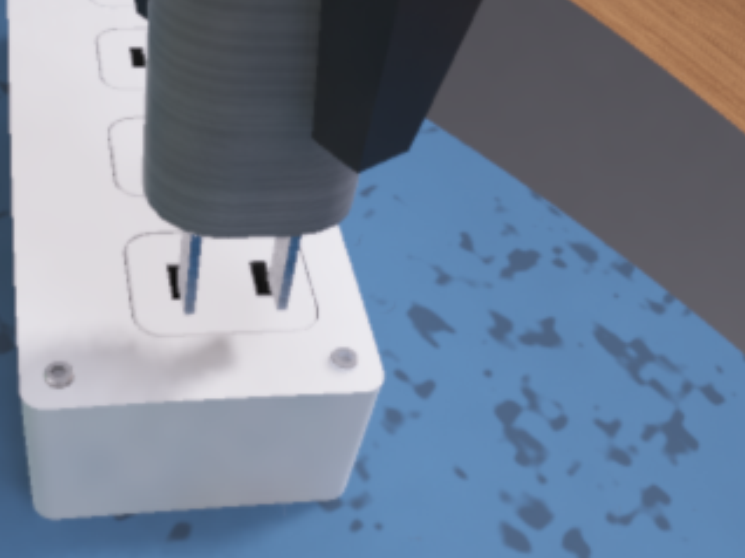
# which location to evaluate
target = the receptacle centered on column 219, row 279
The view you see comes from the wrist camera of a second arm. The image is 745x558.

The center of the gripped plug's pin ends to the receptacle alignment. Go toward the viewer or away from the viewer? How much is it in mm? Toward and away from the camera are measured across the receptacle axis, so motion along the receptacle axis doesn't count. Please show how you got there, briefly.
Lower end at (231,297), receptacle at (219,279)
Gap along the axis ≈ 8.7 mm
Pushed straight in, it lands at (226,338)
Its miss has a component of 57.9 px toward the viewer
Scale that way ≈ 4.9 px/mm
Offset = 57.9 / 4.9 = 11.8 mm
Answer: away, 11.8 mm

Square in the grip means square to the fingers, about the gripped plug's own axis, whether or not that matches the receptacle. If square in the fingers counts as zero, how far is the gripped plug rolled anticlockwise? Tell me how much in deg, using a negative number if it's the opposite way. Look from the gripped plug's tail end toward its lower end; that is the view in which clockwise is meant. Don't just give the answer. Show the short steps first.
Across its lower end, its midline runs from (180,300) to (282,295)
Square in the fingers, that would run from (191,319) to (270,277)
So it's rolled about 31° clockwise
Answer: -31

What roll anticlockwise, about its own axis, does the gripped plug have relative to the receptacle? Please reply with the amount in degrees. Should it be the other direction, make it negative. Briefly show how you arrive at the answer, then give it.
Across its lower end, its midline runs from (180,300) to (282,295)
Matched to the receptacle, that would run from (180,299) to (282,295)
So it's rolled about 1° anticlockwise
Answer: 1

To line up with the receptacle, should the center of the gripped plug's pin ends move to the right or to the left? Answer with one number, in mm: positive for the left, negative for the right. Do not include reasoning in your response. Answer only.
2.0

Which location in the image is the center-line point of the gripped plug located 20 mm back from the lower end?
(247,187)

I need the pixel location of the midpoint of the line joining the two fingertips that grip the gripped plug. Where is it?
(263,82)

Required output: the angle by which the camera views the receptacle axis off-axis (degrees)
45°

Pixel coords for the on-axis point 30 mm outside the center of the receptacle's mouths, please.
(239,121)

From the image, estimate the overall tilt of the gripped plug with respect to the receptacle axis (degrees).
0°
